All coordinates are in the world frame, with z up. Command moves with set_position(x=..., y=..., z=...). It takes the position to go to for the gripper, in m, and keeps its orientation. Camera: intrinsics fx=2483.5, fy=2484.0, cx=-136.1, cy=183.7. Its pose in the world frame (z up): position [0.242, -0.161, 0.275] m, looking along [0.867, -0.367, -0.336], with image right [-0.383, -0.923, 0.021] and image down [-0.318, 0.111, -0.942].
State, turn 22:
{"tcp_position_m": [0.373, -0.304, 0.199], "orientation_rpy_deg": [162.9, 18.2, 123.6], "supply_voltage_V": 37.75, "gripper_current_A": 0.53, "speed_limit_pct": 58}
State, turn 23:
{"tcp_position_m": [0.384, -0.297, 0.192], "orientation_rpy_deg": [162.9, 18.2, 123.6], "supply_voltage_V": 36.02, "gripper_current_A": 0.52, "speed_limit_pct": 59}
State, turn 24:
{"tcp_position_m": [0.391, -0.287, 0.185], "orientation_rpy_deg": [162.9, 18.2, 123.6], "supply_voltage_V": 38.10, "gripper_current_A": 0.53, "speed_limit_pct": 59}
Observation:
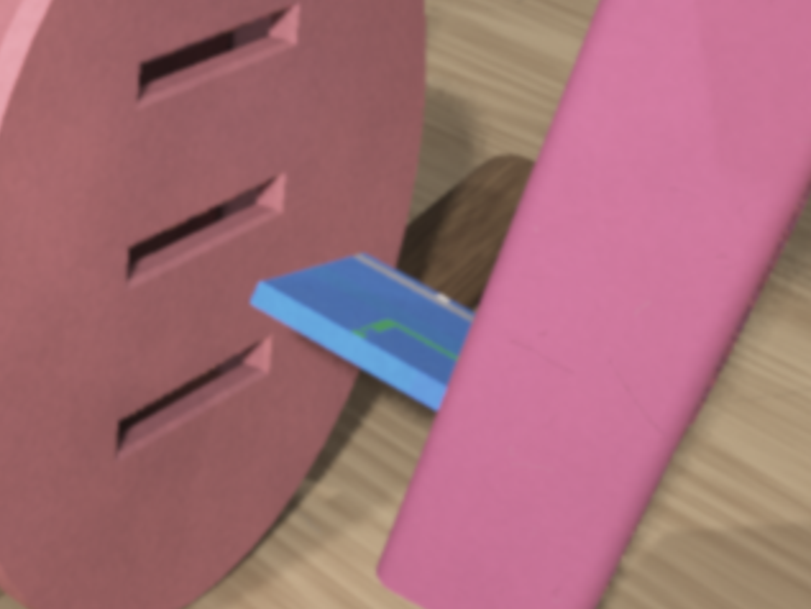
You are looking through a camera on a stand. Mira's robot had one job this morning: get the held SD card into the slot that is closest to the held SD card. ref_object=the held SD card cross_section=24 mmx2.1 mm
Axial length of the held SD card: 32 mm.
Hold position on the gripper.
set_position(x=0.391, y=-0.287, z=0.185)
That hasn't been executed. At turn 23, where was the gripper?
[0.384, -0.297, 0.192]
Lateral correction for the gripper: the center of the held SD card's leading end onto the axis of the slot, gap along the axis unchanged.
set_position(x=0.391, y=-0.287, z=0.187)
